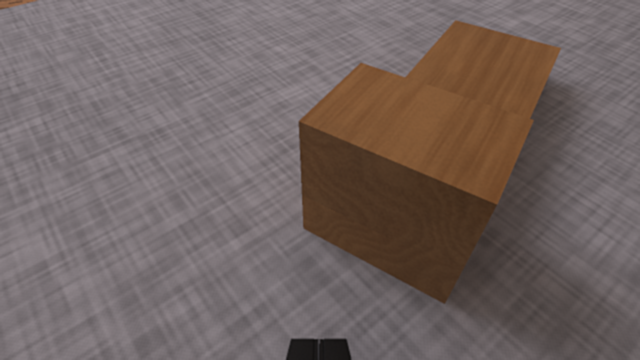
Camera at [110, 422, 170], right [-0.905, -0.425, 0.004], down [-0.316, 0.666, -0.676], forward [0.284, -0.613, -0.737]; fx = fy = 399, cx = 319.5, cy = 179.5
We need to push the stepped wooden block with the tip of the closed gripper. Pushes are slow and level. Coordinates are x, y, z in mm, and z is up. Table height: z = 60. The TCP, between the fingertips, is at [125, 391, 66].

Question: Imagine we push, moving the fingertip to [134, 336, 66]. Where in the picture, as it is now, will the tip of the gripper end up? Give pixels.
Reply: [361, 196]

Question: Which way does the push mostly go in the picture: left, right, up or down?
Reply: up

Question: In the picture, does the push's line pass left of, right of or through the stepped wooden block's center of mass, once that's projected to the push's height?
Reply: Left of it

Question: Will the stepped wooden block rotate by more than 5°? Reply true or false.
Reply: true
